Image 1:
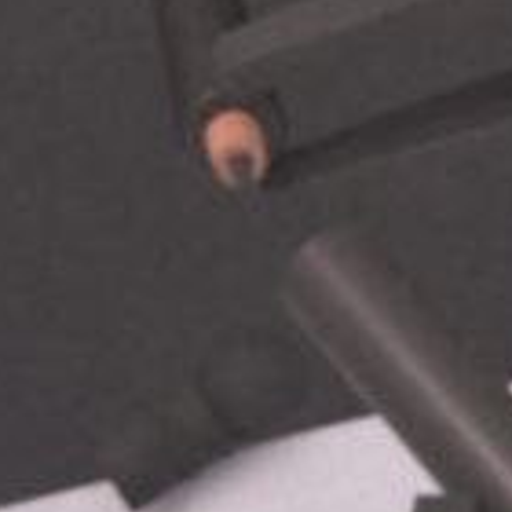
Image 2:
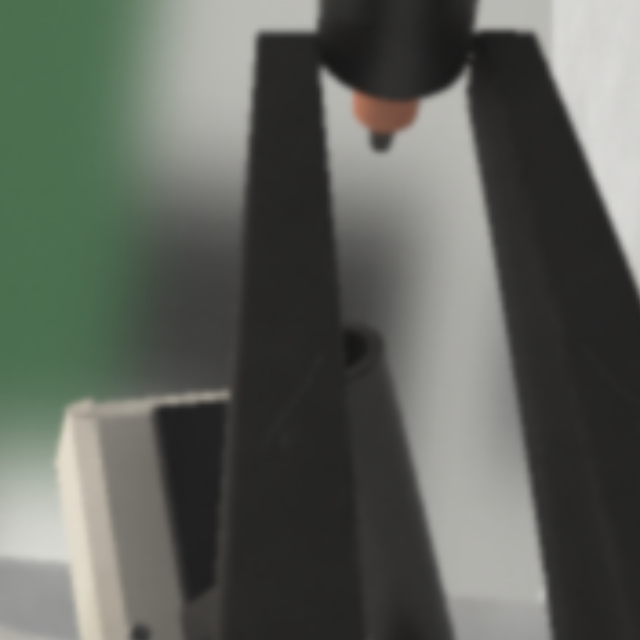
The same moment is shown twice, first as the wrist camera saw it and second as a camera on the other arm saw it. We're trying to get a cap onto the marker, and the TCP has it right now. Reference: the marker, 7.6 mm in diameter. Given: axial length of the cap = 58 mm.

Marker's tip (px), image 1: (245, 182)
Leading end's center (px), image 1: (325, 267)
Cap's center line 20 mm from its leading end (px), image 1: (427, 384)
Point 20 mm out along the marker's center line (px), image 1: (268, 264)
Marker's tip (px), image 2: (380, 145)
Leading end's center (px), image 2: (334, 351)
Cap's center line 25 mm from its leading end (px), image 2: (374, 500)
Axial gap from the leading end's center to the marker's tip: 28.9 mm
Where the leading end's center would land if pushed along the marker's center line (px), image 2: (353, 189)
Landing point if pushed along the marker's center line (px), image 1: (285, 147)

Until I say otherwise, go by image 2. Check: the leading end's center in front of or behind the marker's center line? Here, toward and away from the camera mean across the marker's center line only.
In front

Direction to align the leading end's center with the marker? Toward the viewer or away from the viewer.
Away

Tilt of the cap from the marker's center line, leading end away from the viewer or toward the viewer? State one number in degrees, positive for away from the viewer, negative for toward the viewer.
+17
